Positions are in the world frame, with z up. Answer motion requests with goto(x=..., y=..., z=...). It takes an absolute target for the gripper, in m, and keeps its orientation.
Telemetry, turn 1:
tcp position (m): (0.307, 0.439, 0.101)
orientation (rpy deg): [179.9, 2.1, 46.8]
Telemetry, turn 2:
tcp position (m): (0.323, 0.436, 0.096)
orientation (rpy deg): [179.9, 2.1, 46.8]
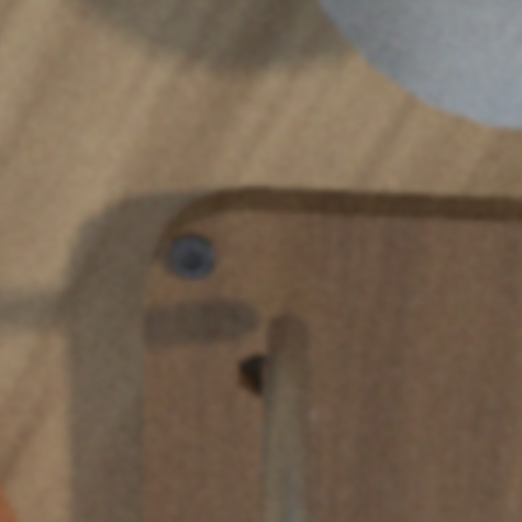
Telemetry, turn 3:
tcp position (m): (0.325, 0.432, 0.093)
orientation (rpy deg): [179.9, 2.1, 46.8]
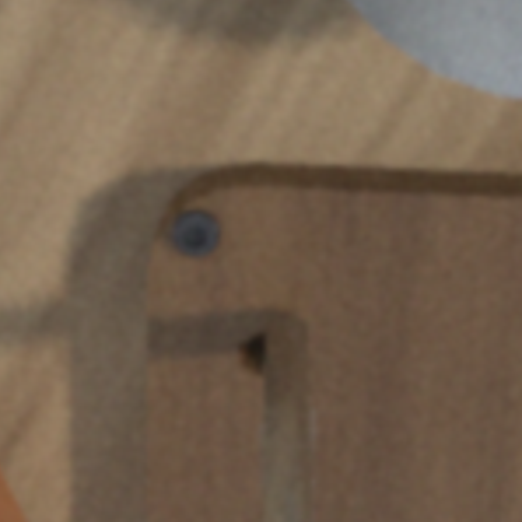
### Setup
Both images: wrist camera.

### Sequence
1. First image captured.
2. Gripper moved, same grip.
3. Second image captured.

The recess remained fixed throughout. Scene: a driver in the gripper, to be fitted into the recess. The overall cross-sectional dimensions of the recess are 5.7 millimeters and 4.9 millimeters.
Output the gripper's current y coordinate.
0.432 m
